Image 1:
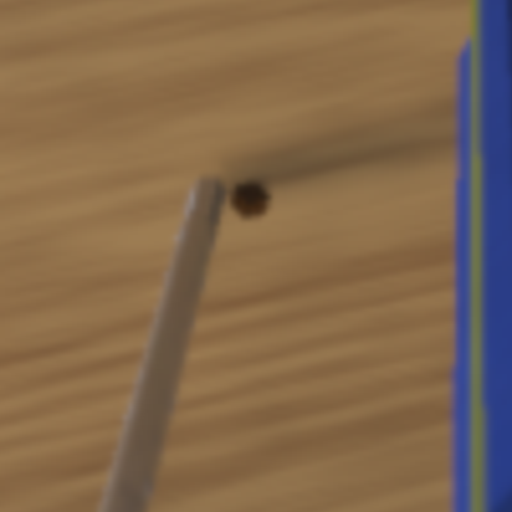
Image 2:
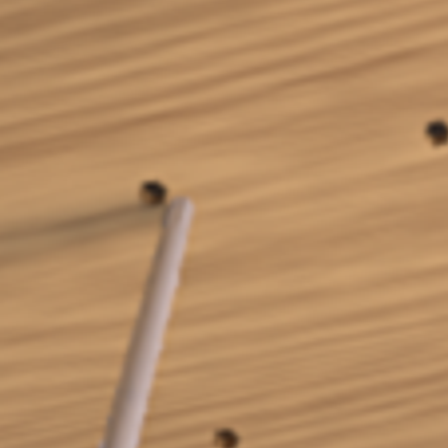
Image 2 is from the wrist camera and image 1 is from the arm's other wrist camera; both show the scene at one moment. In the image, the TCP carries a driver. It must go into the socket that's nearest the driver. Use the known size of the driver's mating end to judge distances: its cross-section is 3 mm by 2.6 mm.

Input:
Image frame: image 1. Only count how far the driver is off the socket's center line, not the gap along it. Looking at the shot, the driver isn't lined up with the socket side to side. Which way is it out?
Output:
Left
